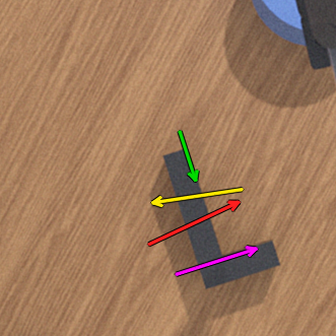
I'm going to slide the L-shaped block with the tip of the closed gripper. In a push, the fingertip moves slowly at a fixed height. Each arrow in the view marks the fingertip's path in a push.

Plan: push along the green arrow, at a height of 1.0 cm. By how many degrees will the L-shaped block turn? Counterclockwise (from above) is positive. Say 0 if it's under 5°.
0
